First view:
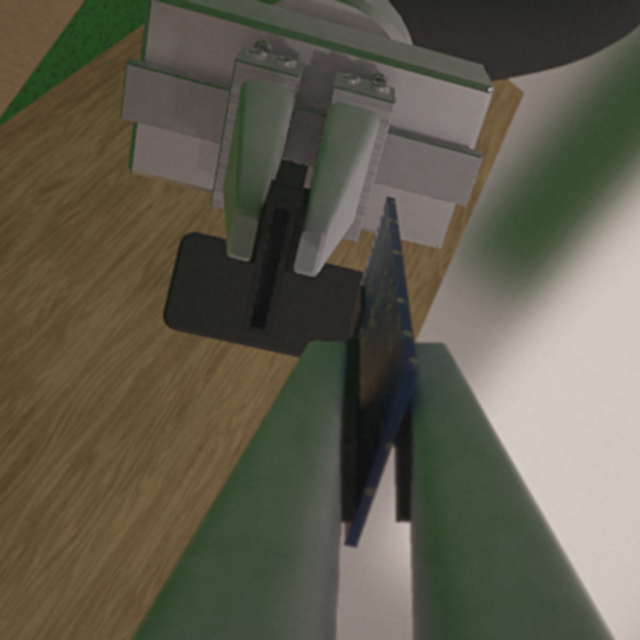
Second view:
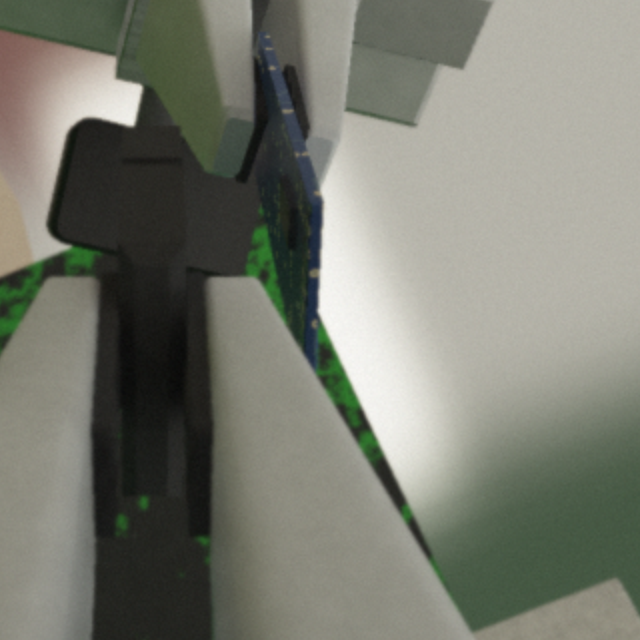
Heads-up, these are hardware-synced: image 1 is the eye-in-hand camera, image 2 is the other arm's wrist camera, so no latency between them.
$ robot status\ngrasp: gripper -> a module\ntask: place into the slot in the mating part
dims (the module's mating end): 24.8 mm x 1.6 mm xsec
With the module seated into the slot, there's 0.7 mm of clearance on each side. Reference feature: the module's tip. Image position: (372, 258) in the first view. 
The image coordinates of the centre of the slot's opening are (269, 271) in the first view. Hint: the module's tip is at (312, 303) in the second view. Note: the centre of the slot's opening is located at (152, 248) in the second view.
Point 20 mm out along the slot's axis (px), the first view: (255, 323)
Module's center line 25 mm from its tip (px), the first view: (374, 314)
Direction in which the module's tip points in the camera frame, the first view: [-0.04, -0.43, 0.90]
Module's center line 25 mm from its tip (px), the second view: (288, 209)
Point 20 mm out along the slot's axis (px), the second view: (152, 163)
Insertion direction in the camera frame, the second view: [0.00, 0.52, -0.85]
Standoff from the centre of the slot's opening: 2.0 mm
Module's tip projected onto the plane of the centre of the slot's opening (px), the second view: (315, 313)
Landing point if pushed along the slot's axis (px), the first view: (372, 254)

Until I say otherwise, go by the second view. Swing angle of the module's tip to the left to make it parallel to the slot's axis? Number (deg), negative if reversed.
1

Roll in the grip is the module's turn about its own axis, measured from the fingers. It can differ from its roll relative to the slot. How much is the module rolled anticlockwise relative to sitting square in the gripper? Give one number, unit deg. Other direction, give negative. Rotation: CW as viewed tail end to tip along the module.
-16

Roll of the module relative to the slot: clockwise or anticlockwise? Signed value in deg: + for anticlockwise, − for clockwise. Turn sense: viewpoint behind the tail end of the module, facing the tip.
-1

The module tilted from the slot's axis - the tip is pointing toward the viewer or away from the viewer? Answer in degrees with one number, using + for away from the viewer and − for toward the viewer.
-4

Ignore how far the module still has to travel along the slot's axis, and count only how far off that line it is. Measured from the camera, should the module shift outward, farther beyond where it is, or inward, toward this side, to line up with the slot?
Inward

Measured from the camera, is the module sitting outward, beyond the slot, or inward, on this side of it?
Outward

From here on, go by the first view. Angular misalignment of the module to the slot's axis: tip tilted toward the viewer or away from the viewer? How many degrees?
5° away
